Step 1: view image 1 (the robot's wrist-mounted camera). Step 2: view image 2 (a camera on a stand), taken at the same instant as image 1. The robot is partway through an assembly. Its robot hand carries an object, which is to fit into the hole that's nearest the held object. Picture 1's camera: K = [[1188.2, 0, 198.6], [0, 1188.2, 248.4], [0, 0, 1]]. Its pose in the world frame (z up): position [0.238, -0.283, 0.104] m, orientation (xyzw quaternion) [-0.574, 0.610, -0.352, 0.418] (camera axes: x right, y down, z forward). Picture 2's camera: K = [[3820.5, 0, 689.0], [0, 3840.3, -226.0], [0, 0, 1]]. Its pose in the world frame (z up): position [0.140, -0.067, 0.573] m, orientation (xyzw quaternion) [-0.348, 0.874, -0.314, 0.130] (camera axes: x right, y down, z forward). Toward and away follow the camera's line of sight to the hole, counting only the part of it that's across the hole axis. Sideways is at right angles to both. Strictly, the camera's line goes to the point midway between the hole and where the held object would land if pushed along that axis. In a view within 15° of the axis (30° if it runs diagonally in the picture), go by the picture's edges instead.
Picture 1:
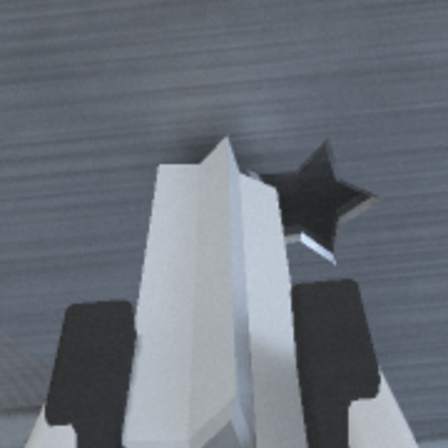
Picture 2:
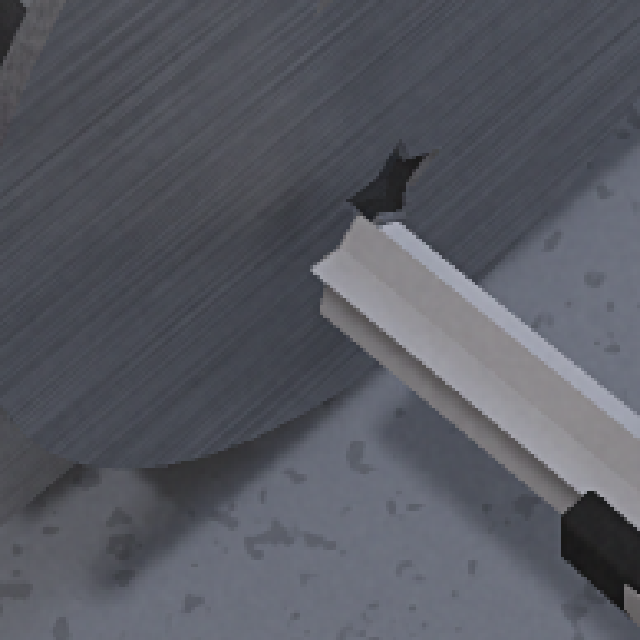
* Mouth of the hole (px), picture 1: (310, 204)
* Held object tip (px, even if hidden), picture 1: (213, 192)
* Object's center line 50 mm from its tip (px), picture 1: (213, 317)
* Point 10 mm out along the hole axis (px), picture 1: (314, 227)
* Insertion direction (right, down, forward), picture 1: [0.01, -0.41, 0.91]
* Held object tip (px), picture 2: (347, 256)
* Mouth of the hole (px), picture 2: (388, 192)
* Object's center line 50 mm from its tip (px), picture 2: (559, 429)
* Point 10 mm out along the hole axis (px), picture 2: (429, 226)
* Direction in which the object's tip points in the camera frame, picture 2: [-0.72, -0.49, 0.48]
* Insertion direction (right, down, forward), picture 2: [-0.72, -0.53, 0.45]
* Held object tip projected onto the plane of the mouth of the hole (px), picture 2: (315, 228)
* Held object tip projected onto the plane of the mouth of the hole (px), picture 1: (213, 176)

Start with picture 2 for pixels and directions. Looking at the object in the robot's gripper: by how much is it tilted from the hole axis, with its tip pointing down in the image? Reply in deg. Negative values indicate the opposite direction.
1

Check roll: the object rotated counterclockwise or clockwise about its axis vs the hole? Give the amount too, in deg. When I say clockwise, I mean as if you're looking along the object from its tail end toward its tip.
0°

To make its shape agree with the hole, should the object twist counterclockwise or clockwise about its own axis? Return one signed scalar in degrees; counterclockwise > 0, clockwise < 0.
0

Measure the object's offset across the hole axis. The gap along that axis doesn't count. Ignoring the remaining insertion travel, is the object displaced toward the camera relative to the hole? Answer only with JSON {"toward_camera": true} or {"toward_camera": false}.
{"toward_camera": true}

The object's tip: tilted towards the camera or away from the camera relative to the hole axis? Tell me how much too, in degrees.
Away, 3°

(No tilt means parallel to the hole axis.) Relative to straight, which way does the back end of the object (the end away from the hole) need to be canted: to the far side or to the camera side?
Far side

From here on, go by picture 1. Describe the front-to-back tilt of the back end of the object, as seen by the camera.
Leaning toward the camera

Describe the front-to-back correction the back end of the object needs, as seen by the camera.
Leaning away from the camera
